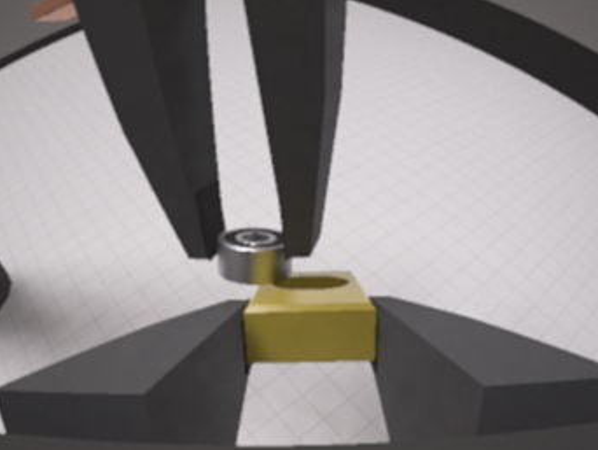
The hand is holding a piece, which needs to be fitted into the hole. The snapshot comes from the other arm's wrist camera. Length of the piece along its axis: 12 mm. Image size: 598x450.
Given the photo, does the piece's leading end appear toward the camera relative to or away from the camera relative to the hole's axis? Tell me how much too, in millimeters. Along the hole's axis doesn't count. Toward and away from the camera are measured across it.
Hard to tell from this view: probably between 0.0 mm and 13.0 mm away. A closer look or another angle would help.
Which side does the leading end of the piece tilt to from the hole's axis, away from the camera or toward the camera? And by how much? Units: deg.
12.8° away
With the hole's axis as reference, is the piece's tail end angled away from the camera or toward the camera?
Toward
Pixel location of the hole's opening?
[310, 282]
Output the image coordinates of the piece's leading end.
[254, 270]
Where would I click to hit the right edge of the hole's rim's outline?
[349, 281]
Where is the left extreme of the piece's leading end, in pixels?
[218, 269]
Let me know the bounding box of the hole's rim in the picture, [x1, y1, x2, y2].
[272, 275, 349, 290]
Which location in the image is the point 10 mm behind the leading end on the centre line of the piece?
[255, 242]
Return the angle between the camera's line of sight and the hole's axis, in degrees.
79.2
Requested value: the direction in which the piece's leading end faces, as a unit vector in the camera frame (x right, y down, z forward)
[-0.07, 0.86, 0.50]
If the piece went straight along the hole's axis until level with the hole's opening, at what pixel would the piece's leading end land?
[255, 281]
